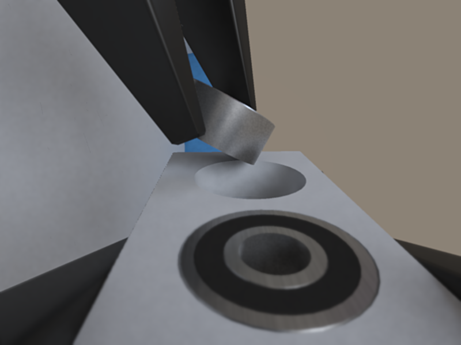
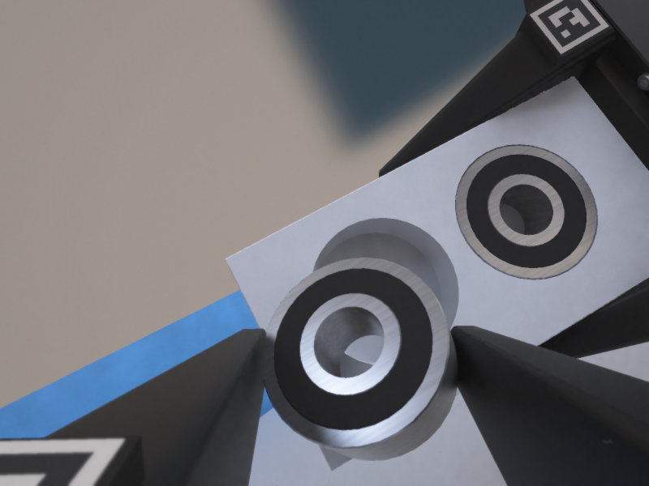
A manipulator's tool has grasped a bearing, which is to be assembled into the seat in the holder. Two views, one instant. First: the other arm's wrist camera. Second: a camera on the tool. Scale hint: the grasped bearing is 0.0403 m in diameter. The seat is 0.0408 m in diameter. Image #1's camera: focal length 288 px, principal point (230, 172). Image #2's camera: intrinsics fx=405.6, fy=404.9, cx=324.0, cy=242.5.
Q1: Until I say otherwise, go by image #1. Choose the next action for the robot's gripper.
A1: Swing the bearing's tail end 28° to the left and 11° nearer to the camera, pivoting on its leading end. Shift the bearing 1.52 cm to the right and 1.36 cm nearer to the camera. Then slide it straight in.
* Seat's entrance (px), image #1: (249, 176)
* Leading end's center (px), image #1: (210, 140)
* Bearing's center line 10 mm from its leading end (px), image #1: (221, 118)
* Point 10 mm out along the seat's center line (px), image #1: (250, 149)
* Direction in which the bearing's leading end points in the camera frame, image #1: [-0.47, 0.87, 0.13]
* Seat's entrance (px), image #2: (384, 288)
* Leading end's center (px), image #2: (370, 365)
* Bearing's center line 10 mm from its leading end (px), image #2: (358, 352)
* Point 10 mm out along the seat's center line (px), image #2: (390, 284)
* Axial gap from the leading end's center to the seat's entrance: 1.02 cm
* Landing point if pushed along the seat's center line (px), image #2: (366, 363)
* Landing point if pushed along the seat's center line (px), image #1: (210, 164)
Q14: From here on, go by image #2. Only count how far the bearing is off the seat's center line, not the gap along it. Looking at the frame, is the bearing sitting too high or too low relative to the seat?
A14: Too low
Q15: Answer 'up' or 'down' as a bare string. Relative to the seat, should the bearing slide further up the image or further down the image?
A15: up
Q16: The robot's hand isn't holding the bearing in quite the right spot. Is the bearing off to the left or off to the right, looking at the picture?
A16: It's off to the left.
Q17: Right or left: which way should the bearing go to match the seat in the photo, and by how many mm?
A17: Right, 5.5 mm
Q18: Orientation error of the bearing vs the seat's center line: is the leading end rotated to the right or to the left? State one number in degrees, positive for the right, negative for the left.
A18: 21
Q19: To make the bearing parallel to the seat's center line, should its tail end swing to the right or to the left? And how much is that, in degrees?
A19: 21° right
